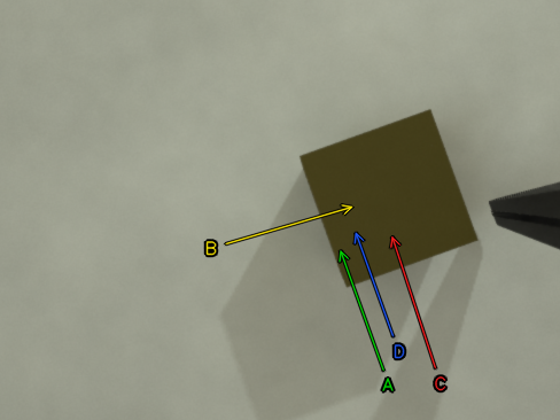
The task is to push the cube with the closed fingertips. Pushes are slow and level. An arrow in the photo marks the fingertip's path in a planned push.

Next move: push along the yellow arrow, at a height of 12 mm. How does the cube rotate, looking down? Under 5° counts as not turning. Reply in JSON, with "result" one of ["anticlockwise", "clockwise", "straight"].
{"result": "straight"}
